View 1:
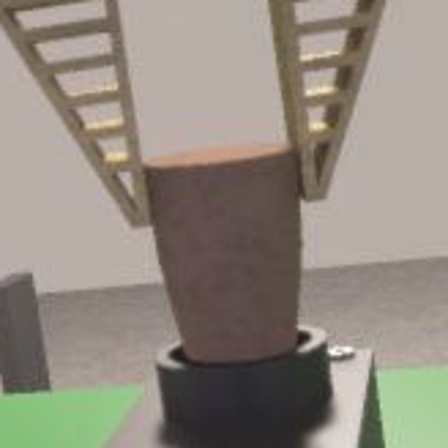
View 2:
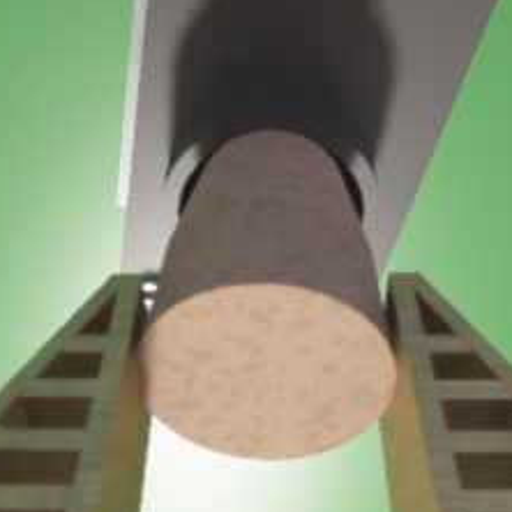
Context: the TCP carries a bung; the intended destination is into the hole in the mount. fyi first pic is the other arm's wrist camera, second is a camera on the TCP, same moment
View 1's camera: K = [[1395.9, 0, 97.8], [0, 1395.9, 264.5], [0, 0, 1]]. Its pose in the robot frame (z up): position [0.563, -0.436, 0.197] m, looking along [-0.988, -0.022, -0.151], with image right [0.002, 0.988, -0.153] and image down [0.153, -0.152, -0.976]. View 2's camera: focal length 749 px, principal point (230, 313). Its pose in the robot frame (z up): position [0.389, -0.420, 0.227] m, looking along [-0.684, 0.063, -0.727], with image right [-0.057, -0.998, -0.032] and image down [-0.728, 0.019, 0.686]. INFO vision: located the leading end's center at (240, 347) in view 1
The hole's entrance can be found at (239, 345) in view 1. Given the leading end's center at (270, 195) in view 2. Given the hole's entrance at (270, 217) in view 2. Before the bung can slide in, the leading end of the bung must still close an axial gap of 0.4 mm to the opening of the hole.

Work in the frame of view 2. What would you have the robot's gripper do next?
Move the bung 3.8 mm farther from the camera. Then guide it straight in.
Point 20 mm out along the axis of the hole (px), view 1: (223, 231)
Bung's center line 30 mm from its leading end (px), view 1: (221, 172)
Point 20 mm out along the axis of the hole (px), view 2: (271, 319)
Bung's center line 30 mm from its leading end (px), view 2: (264, 360)
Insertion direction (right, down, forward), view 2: [0.03, -0.69, 0.73]
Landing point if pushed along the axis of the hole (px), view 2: (270, 193)
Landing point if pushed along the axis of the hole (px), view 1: (241, 350)
